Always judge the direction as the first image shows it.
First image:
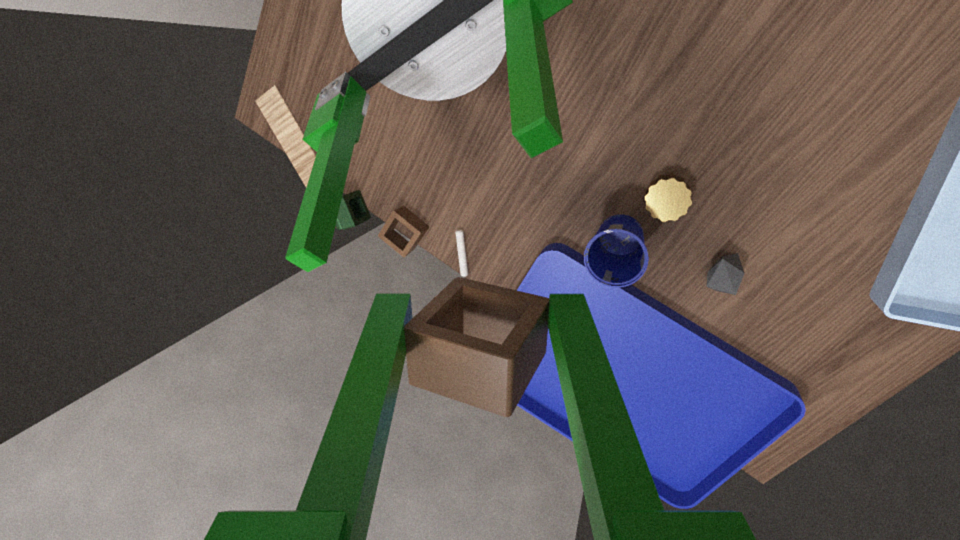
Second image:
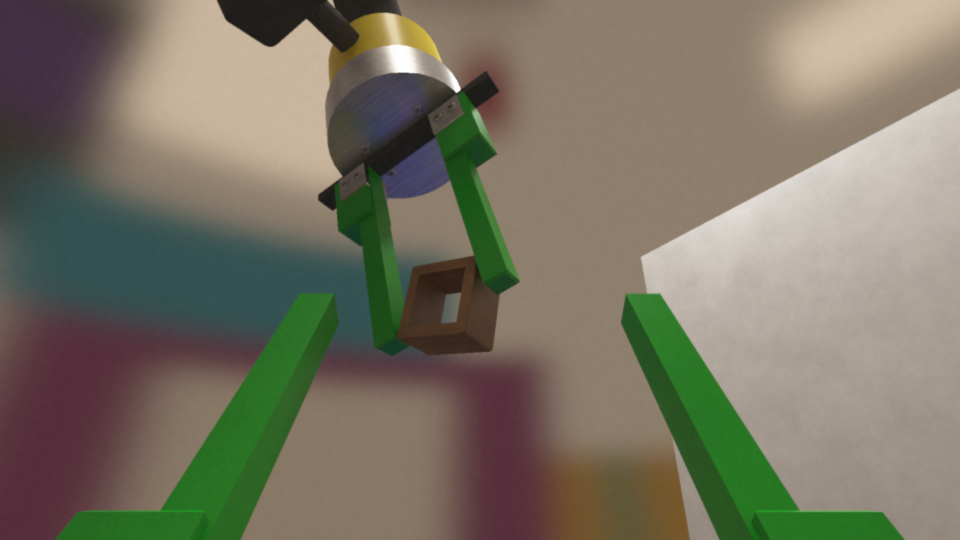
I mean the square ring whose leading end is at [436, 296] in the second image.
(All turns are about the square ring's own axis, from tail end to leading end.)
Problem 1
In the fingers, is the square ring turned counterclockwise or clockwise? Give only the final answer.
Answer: clockwise

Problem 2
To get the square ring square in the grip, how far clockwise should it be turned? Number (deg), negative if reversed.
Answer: -25
